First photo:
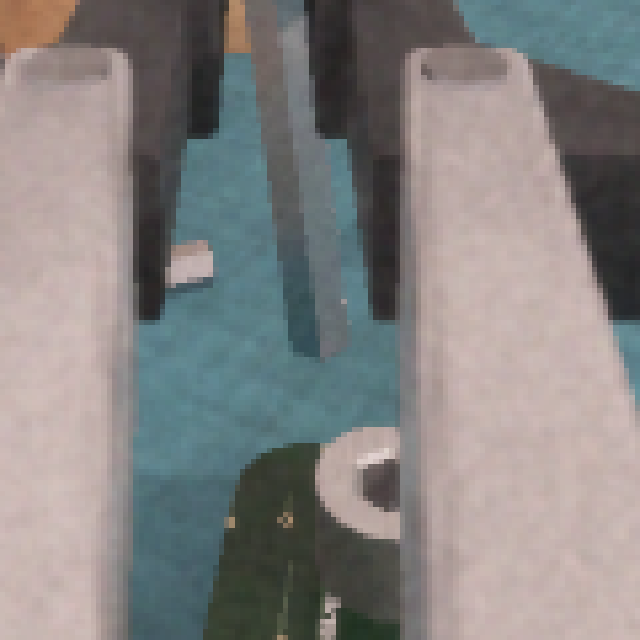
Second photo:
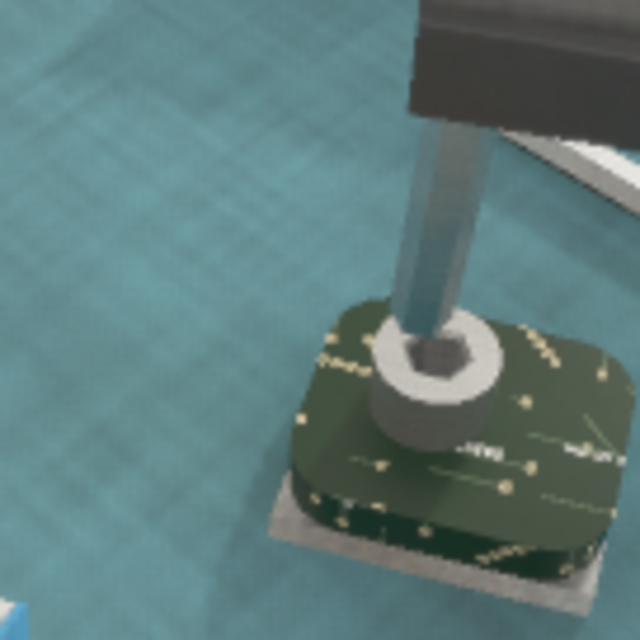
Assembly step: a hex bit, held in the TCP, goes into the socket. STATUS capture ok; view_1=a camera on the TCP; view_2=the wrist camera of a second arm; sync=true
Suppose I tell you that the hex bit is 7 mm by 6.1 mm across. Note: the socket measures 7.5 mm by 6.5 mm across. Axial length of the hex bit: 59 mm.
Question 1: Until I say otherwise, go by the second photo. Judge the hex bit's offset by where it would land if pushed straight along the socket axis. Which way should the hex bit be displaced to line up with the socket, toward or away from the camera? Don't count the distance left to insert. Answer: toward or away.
away
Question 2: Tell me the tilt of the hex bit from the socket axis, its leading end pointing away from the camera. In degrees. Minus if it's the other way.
7
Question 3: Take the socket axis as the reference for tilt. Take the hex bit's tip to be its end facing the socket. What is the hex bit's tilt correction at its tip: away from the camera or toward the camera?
The tip needs 7° toward the camera.
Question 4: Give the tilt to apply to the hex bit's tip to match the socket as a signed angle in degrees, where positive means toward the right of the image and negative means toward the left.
+3°
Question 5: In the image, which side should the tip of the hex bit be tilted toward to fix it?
Right
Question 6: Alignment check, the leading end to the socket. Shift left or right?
right
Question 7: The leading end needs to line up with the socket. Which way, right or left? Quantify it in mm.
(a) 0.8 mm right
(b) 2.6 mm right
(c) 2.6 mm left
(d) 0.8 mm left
b
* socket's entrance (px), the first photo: (390, 479)
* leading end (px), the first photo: (320, 340)
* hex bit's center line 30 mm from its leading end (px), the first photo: (286, 76)
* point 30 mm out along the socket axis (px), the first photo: (396, 214)
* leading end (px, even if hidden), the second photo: (420, 315)
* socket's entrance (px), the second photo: (437, 352)
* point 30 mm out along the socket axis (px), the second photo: (467, 164)
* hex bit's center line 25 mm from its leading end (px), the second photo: (452, 164)
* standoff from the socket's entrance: 14.0 mm
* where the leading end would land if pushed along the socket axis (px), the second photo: (409, 396)
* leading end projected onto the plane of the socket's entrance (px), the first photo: (319, 459)
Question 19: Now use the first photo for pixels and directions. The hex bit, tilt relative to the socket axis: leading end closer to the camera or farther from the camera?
farther
